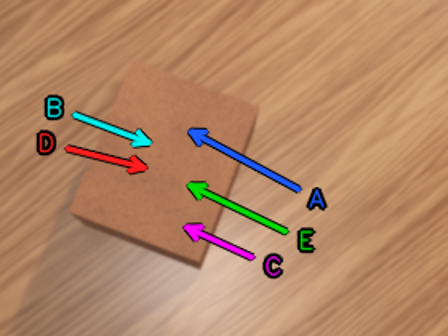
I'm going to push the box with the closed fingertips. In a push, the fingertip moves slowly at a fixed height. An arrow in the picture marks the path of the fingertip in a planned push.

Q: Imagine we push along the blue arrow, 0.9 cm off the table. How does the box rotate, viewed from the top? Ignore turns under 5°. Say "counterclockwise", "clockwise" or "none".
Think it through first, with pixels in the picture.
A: The push goes from (298, 189) to (191, 131).
In the picture, it goes mostly left.
The center of mass is at (168, 168). Projected to the push's height, it's at (169, 175).
The push's line passes above the center of mass.
Pushing left, above the center of mass, turns it counterclockwise.
Answer: counterclockwise
